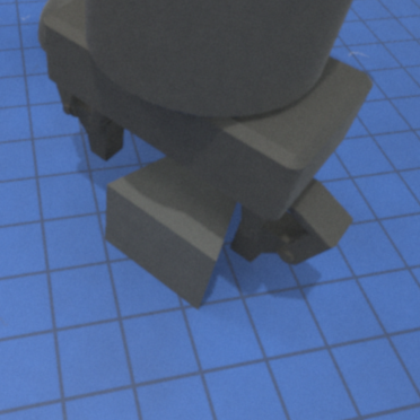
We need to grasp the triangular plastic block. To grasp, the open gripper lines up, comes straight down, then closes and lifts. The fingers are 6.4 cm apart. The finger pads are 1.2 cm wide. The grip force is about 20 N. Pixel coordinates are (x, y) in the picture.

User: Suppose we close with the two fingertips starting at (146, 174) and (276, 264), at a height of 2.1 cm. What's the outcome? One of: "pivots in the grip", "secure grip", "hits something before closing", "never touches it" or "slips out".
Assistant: secure grip
